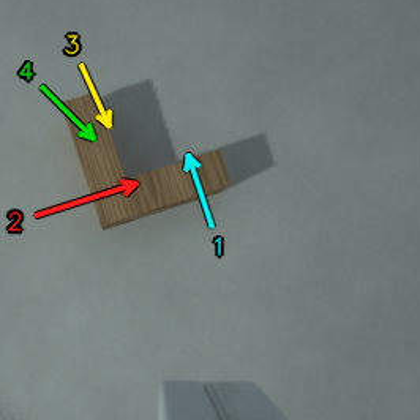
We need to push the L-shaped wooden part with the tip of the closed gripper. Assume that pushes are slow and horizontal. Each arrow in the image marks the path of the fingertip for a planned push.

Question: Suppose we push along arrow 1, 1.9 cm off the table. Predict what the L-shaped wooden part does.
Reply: It slides, and turns counterclockwise by about 35° (seen from above).
